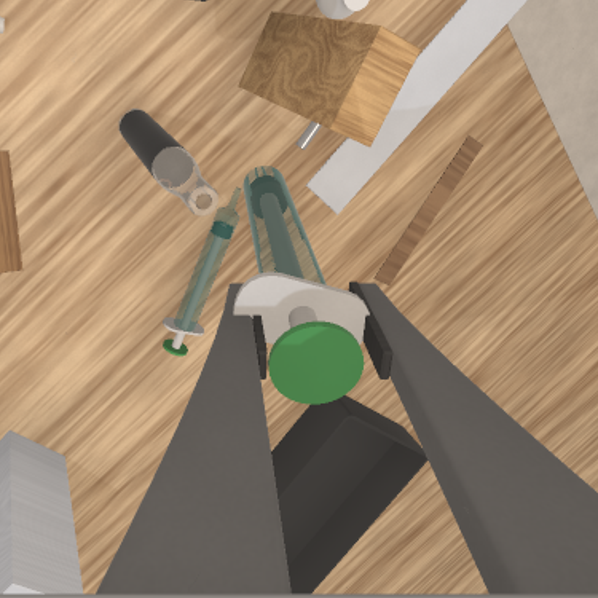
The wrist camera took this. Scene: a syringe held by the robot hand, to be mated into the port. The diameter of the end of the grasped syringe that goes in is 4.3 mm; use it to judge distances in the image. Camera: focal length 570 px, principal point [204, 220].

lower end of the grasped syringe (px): [259, 170]
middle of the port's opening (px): [203, 201]
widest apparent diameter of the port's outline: 17 px
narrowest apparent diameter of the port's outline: 15 px
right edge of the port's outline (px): [212, 200]
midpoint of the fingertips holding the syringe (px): [301, 292]
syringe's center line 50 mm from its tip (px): [276, 230]
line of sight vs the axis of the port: 28°
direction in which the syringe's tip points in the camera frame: [0.00, -0.39, 0.92]
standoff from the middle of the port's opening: 3 mm
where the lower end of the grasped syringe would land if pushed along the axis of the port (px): [255, 167]

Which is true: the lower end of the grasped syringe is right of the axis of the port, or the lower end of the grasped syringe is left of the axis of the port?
right

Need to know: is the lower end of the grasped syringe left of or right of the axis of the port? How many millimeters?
right, 19 mm

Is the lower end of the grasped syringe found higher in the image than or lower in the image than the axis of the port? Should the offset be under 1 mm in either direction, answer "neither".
higher

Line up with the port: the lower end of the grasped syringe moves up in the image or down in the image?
down

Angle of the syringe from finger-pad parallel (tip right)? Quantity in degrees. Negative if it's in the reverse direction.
0
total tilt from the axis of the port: 18°
